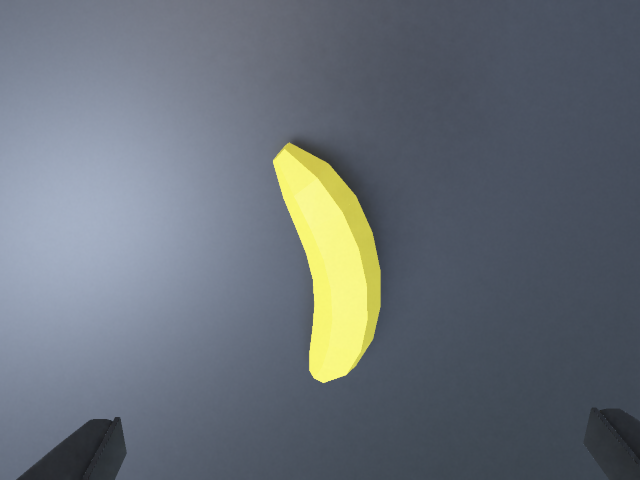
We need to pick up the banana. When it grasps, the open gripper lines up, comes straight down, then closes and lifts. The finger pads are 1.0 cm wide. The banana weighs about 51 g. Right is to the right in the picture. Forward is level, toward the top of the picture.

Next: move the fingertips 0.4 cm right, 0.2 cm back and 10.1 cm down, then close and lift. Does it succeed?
No.

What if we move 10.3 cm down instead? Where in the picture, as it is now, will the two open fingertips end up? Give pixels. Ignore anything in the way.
[210, 257] and [456, 254]

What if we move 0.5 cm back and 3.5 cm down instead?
[168, 363] and [520, 356]

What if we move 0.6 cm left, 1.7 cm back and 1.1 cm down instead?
[124, 459] and [528, 450]

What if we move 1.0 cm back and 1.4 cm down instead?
[148, 425] and [550, 417]

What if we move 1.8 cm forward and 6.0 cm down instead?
[181, 255] and [499, 250]

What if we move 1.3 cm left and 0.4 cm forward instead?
[59, 422] and [530, 412]
